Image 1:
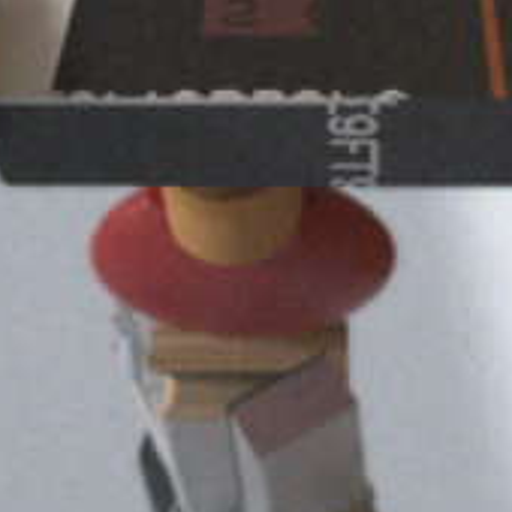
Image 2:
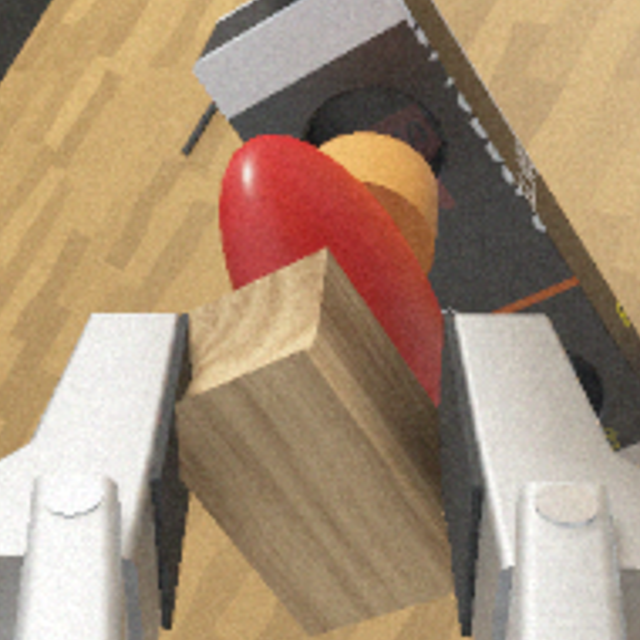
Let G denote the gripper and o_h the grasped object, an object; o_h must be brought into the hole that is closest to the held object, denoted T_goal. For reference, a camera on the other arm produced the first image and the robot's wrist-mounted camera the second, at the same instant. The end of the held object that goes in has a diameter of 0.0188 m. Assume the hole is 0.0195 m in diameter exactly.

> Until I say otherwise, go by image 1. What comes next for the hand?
It's lined up and straight, so guide it straight in.

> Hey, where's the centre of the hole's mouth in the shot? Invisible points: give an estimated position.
[218, 87]

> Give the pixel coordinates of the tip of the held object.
[227, 142]

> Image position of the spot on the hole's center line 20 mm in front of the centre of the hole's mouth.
[231, 183]

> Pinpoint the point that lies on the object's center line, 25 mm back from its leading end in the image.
[241, 248]

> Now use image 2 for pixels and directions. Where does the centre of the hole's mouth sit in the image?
[372, 155]

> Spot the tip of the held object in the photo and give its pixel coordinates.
[367, 194]

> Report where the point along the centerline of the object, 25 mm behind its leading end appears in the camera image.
[347, 296]

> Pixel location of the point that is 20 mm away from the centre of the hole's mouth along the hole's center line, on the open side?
[359, 226]

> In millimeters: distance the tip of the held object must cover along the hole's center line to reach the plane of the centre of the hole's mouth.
11.0 mm

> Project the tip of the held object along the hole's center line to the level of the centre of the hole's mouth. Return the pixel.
[374, 156]

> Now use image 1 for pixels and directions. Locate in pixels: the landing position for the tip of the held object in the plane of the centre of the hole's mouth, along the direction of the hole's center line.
[220, 87]
